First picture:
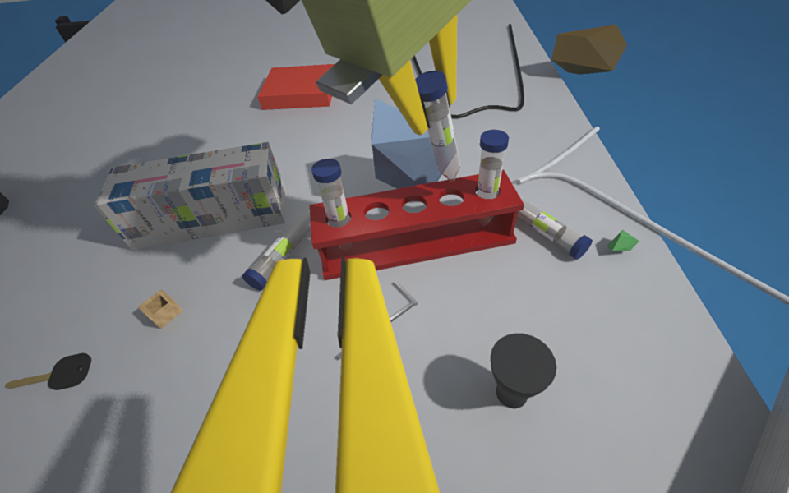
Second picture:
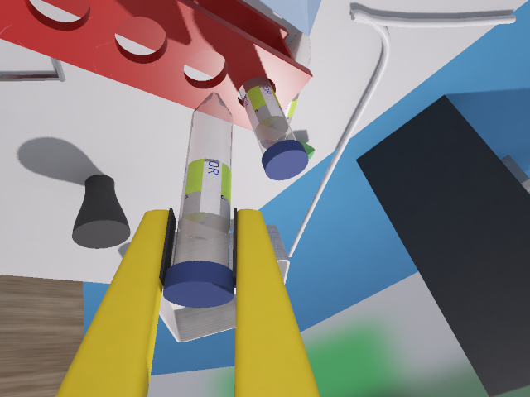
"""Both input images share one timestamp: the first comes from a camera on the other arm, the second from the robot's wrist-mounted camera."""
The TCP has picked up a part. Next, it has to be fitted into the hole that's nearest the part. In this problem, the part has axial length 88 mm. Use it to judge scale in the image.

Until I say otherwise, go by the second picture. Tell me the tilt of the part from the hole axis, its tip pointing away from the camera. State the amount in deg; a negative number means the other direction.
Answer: 4

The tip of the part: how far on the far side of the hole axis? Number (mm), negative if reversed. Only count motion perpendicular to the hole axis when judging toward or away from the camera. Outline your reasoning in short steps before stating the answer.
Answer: The second picture: tip at (214, 96), hole at (206, 70)
The first picture: tip at (452, 179), hole at (451, 197)
Let g be the gap along the axis, d the offset away from the second picture's camera, and s the offset to the right in the second picture
s ≈ 0.1 mm
In the second picture it looks 10.7 mm out along the axis: 0.59 g + 0.81 d = 10.7
In the first picture it looks 13.3 mm out along the axis: 0.74 g - 0.31 d + 0.6 s = 13.3
Solving: g = 17.9 mm, d = 0.1 mm
Final answer: 0.1

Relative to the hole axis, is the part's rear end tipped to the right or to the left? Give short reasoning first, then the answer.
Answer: Tip at (214, 96)
50 mm back along its center line: (207, 188)
If it were straight, that would be at (243, 187)
The difference has a component of 34.7 px to the left
At about 2.88 px/mm, that's 34.7 / 2.88 = 12.0 mm
Its rear end leans asin(12.0 / 50) = 14° that way, so its tip points to the right
Final answer: left
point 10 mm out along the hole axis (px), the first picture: (451, 187)
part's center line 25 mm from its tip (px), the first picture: (446, 156)
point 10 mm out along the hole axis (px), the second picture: (210, 84)
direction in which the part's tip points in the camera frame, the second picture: [-0.03, -0.81, 0.59]
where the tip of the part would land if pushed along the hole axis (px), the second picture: (206, 70)
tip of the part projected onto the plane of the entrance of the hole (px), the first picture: (451, 197)
